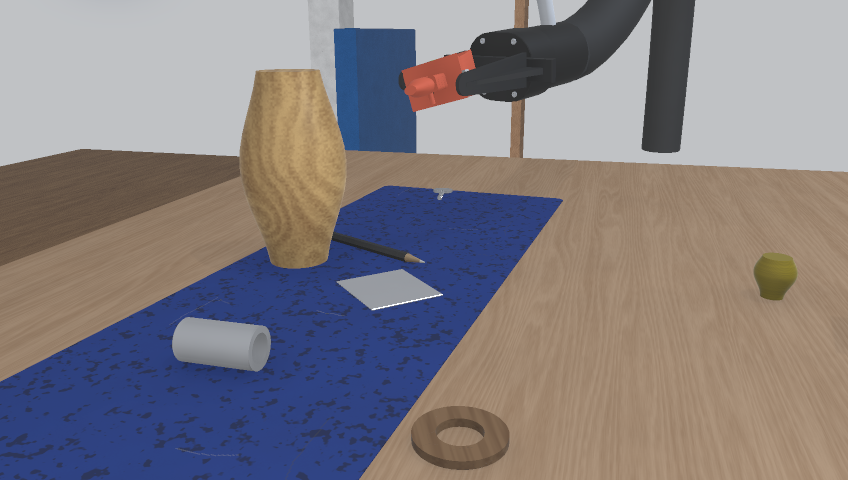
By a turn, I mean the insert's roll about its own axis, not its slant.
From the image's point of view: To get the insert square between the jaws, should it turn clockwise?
yes
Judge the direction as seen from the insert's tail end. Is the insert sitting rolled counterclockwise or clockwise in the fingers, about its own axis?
clockwise
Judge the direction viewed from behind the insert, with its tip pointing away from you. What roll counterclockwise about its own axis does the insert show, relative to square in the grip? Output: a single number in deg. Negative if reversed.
-14.9
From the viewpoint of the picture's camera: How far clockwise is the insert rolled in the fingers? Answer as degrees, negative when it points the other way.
-14.9
